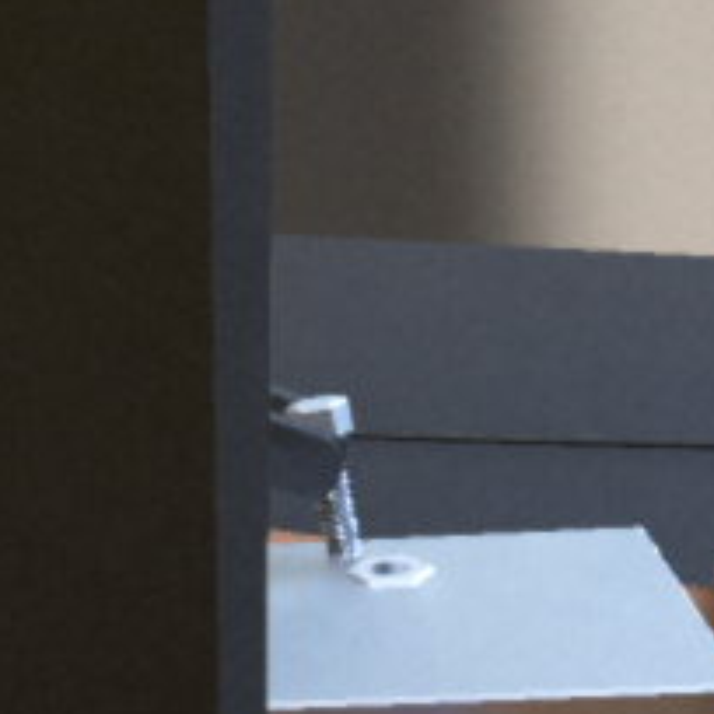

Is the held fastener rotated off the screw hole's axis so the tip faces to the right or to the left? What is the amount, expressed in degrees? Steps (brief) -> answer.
Tip at (344, 554)
20 mm back along its center line: (322, 440)
If it were straight, that would be at (337, 440)
The difference has a component of 15.8 px to the left
At about 6.01 px/mm, that's 15.8 / 6.01 = 2.6 mm
Its upper end leans asin(2.6 / 20) = 7° that way, so its tip points to the right
Final answer: 7 degrees right
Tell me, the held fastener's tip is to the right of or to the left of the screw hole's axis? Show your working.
Tip at (344, 554), screw hole at (389, 568)
Gap along the axis ≈ 0.6 mm
Pushed straight in, it lands at (344, 557)
Its miss has a component of 44.5 px to the left
Scale that way ≈ 6.01 px/mm
Offset = 44.5 / 6.01 = 7.4 mm
Final answer: left
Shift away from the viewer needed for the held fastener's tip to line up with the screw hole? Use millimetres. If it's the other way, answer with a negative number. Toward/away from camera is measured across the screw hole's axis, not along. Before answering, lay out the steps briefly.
Tip at (344, 554), screw hole at (389, 568)
Gap along the axis ≈ 0.6 mm
Pushed straight in, it lands at (344, 557)
Its miss has a component of 12.5 px away from the viewer
Scale that way ≈ 2.16 px/mm
Offset = 12.5 / 2.16 = 5.8 mm
Final answer: -5.8
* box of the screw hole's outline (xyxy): [368, 560, 410, 576]
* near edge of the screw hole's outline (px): (390, 576)
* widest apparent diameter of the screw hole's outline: 42 px
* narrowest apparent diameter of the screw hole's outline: 15 px
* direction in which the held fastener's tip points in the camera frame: [0.19, 0.97, 0.13]
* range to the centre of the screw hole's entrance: 23.5 cm
